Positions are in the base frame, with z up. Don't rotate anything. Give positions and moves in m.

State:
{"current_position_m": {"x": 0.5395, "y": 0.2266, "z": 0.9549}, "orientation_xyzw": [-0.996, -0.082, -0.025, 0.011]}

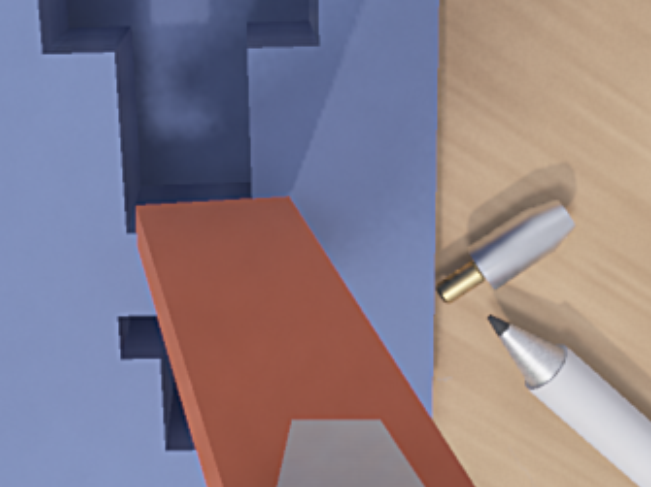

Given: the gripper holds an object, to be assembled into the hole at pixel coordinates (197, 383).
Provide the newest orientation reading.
[-0.996, -0.082, -0.025, 0.011]

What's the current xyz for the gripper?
{"x": 0.5395, "y": 0.2266, "z": 0.9549}
